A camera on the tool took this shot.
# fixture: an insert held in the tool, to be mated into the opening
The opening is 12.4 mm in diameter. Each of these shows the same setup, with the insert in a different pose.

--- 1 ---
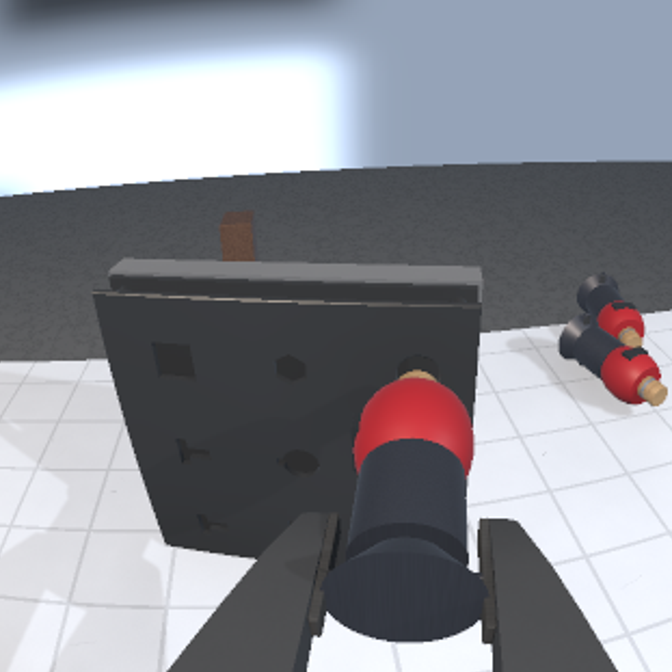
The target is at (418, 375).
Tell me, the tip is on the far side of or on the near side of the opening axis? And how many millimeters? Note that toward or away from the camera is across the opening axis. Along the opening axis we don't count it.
0.1 mm to the far side

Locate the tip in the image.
(417, 387)

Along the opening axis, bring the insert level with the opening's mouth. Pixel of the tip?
(417, 375)

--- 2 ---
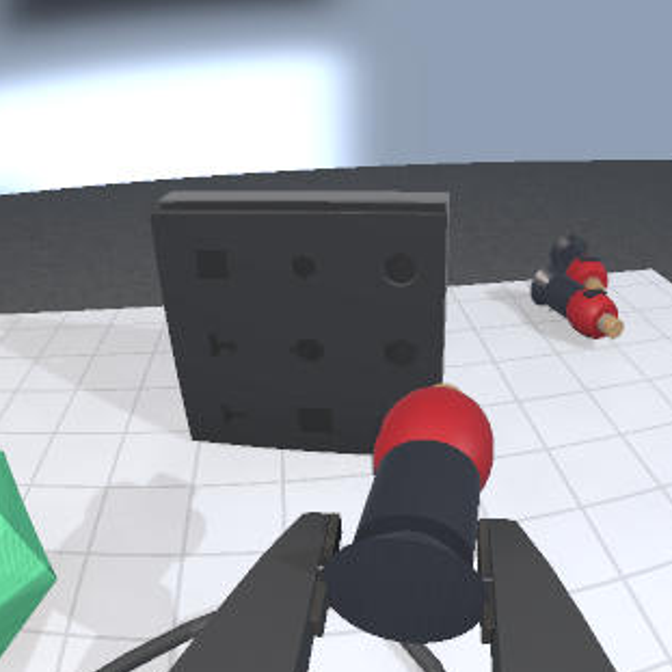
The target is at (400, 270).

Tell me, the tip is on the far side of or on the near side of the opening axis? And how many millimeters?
10.1 mm to the far side

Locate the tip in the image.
(444, 400)

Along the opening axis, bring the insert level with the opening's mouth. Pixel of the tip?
(442, 296)

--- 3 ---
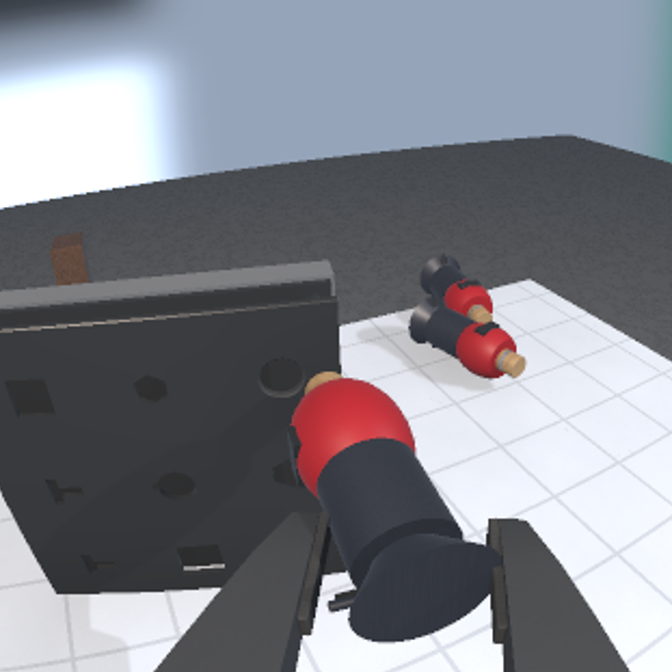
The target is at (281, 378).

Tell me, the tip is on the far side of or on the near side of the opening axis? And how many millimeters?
2.3 mm to the far side

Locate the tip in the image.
(325, 389)

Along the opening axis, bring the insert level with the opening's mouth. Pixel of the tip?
(322, 377)

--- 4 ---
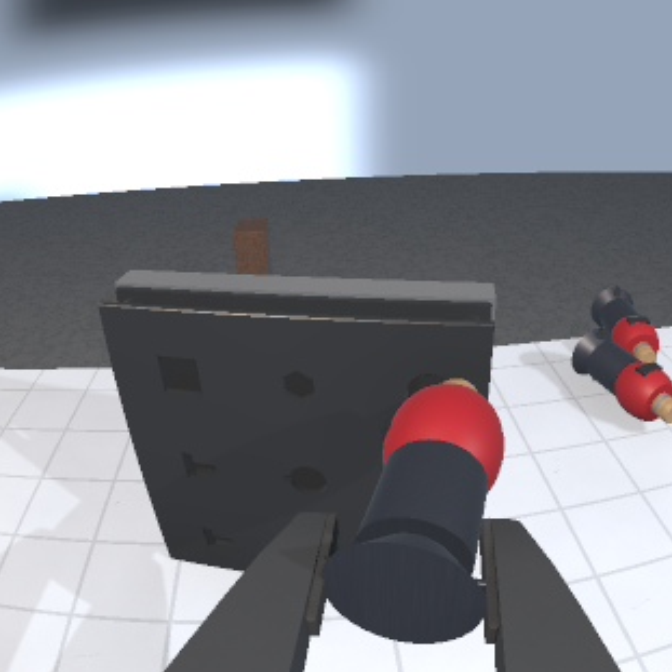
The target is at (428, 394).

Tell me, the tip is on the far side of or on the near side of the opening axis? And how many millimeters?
0.2 mm to the near side

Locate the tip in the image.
(457, 396)

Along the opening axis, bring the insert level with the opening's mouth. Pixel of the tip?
(457, 394)

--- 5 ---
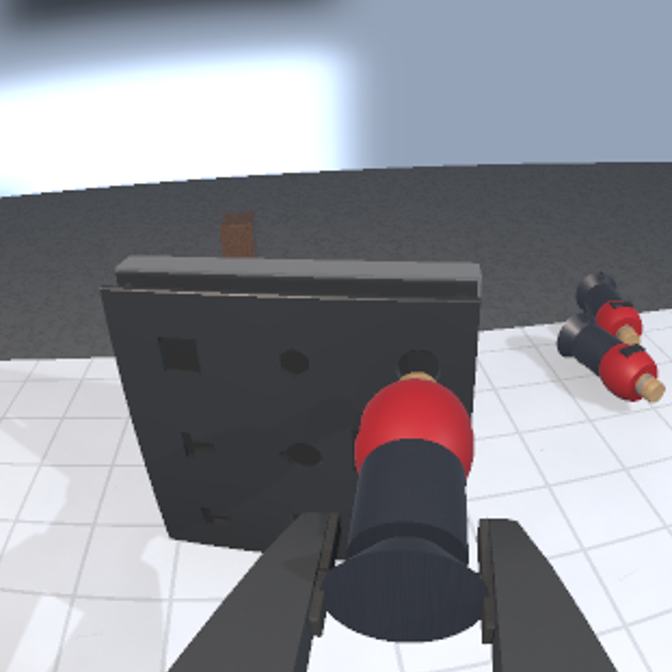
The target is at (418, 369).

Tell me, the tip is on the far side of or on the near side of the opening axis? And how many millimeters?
0.0 mm

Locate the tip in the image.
(417, 389)

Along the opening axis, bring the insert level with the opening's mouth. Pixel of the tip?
(418, 369)

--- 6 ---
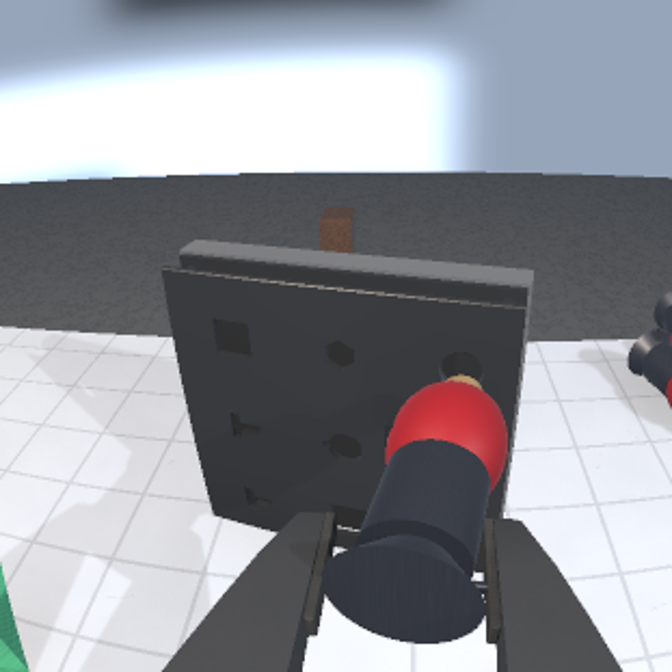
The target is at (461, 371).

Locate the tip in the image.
(462, 392)

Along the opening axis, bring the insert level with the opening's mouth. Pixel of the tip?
(467, 373)

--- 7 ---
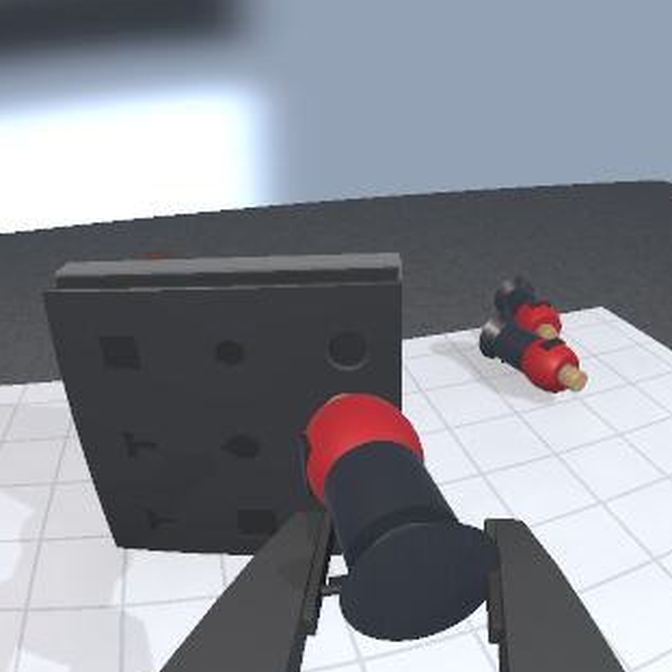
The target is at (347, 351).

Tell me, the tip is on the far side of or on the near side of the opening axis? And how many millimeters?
7.5 mm to the far side

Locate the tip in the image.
(342, 412)

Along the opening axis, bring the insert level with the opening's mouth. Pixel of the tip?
(342, 372)

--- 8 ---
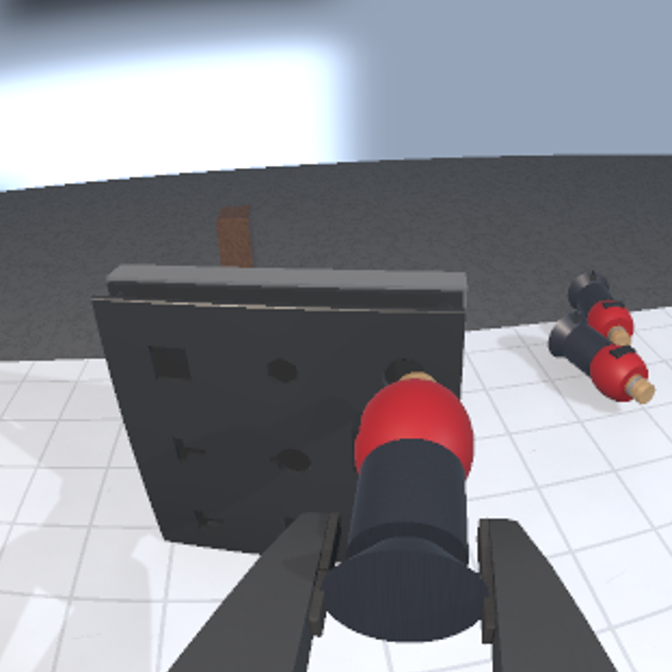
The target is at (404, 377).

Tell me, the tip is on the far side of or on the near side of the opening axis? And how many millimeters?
3.9 mm to the near side

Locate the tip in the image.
(417, 389)

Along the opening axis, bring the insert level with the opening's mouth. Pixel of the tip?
(418, 367)
